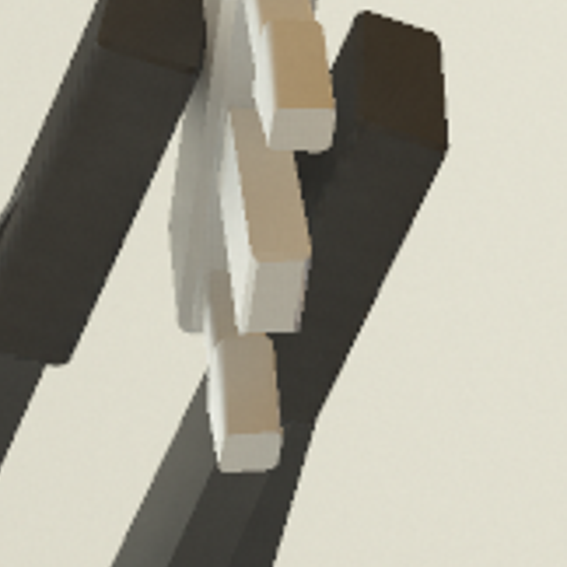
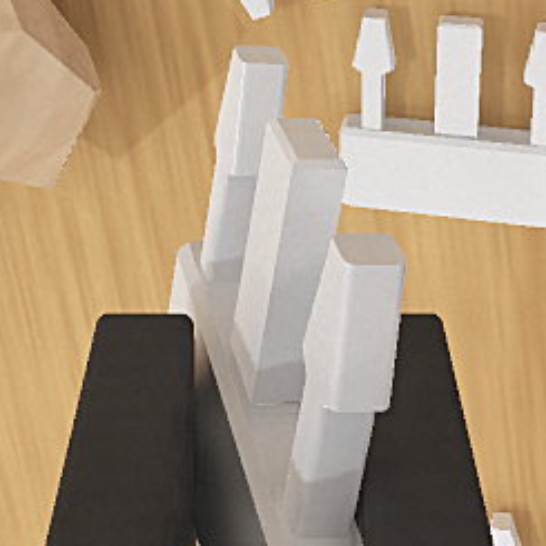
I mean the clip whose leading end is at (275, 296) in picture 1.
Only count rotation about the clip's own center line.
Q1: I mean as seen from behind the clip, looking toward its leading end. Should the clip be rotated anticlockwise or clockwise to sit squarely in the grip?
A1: anticlockwise
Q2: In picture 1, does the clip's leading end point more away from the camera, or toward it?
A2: toward
